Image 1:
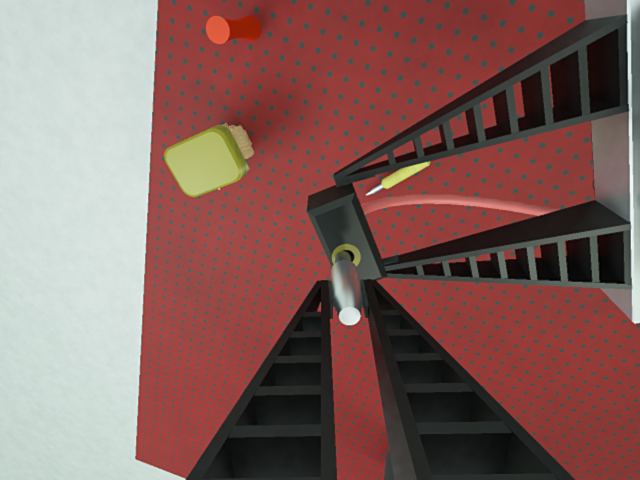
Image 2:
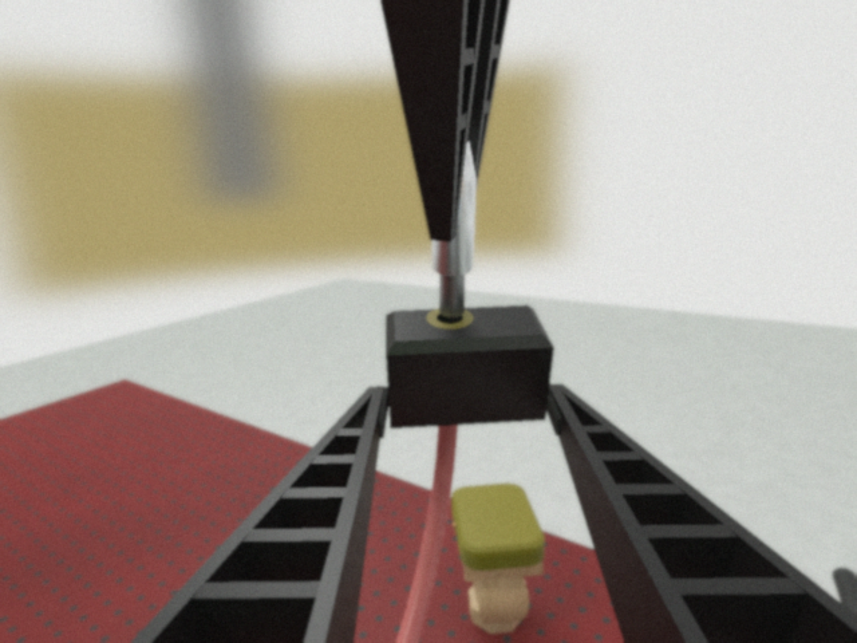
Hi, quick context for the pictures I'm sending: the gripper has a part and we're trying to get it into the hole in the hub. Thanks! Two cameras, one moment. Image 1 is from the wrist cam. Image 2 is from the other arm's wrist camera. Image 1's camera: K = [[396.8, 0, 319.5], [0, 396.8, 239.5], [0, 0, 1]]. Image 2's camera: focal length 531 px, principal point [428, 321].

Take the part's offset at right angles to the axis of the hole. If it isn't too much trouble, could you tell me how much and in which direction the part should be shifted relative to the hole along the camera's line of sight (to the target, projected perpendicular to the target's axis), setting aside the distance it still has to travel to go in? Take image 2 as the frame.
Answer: 1 mm toward the camera
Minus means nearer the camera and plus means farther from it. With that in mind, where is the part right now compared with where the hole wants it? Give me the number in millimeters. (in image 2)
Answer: +1 mm
